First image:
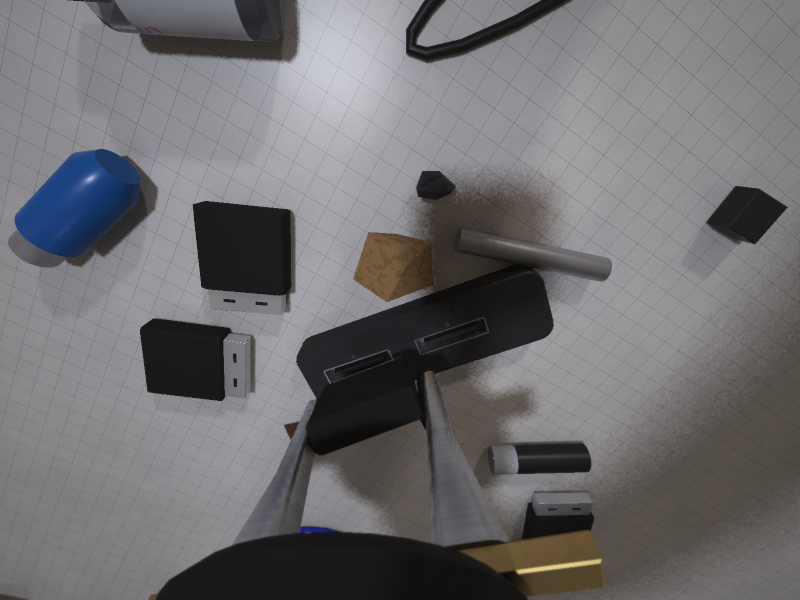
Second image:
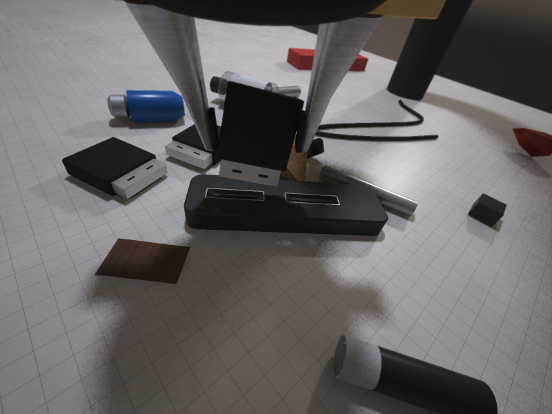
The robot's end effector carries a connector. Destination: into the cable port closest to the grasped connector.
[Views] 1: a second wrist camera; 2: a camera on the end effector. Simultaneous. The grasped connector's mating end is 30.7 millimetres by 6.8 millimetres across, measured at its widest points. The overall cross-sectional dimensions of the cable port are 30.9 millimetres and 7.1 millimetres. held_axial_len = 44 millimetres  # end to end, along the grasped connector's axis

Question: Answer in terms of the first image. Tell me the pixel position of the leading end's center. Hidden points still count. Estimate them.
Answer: (370, 375)

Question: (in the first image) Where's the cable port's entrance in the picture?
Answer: (359, 367)

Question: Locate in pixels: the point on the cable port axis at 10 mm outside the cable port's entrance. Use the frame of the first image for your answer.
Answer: (357, 380)

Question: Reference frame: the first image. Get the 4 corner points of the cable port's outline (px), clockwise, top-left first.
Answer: (324, 371), (387, 350), (393, 363), (331, 383)

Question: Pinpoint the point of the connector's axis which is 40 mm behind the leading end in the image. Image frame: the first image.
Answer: (364, 415)

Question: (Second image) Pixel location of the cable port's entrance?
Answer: (235, 194)

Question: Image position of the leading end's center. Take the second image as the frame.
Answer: (248, 179)

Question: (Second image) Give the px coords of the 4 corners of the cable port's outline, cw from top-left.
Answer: (207, 188), (263, 191), (263, 200), (206, 196)

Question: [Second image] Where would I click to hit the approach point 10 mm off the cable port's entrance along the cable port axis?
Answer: (236, 180)

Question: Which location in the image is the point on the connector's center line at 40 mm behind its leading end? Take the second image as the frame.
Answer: (264, 100)

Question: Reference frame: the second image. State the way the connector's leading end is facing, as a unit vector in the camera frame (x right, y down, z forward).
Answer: [-0.24, 0.86, 0.45]

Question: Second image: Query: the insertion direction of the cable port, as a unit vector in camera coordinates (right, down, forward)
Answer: [-0.14, 0.73, 0.67]

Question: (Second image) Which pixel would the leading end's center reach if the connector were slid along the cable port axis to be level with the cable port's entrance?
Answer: (247, 194)

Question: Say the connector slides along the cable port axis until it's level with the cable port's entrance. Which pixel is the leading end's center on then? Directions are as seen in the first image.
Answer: (371, 362)

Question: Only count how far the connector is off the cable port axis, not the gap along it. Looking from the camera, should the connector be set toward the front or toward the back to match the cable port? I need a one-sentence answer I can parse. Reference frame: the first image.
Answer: It should be set toward the back.

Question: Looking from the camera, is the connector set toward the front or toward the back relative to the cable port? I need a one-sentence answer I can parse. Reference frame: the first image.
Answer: It is set toward the front.

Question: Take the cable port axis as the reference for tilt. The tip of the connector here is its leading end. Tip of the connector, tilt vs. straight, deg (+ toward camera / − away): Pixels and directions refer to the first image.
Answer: -16.1°

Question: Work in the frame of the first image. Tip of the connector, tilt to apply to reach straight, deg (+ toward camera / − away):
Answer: 16.1°

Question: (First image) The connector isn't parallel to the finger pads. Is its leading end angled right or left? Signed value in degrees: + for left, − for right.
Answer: 11.5

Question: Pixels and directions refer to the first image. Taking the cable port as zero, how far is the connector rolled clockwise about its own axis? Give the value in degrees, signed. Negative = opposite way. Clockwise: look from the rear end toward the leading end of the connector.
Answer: 0.8
